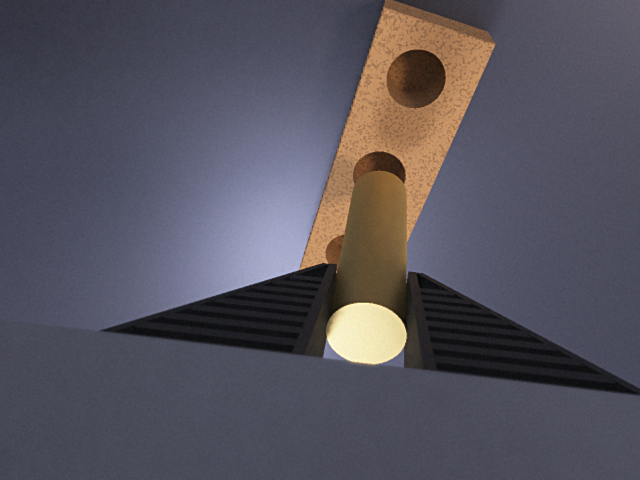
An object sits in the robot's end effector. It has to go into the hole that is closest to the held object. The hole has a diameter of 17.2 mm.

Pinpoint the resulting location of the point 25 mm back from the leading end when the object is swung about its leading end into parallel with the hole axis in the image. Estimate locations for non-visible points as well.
(375, 240)
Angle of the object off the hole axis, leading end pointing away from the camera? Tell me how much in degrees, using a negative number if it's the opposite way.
0
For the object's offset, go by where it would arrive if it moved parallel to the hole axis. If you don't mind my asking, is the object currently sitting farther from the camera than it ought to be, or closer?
closer
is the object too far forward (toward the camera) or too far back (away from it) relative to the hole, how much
too far forward, 3 mm
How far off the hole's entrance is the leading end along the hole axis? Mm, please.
19 mm
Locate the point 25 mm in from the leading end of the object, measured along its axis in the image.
(375, 240)
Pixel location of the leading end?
(379, 195)
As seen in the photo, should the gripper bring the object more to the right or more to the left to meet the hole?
It should bring it more to the left.
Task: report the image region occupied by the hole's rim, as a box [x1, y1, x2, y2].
[352, 151, 405, 199]
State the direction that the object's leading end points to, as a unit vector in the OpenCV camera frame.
[0.14, -0.52, 0.84]
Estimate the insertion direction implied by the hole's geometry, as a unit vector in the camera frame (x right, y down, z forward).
[0.14, -0.52, 0.84]
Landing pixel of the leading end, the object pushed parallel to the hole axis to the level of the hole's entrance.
(381, 169)
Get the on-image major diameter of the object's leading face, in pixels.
54
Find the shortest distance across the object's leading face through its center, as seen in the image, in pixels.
48
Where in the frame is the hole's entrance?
(379, 176)
